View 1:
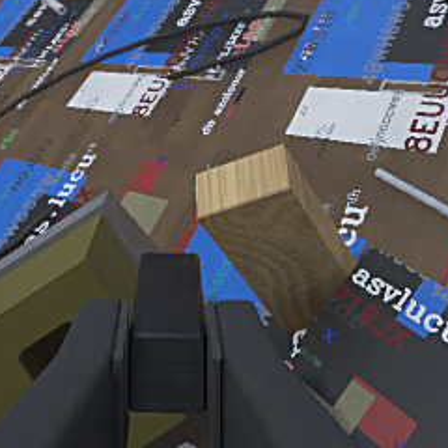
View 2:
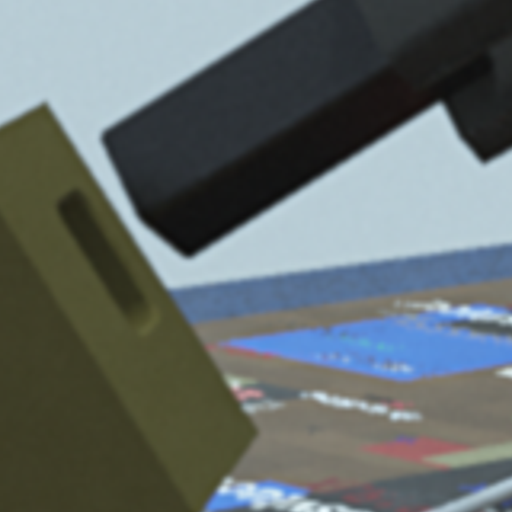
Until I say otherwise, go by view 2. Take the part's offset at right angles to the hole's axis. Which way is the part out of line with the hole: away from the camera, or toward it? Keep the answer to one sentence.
It is out of line away from the camera.
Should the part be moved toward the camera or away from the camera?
toward the camera
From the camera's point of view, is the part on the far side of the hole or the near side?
The far side
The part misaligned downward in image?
No
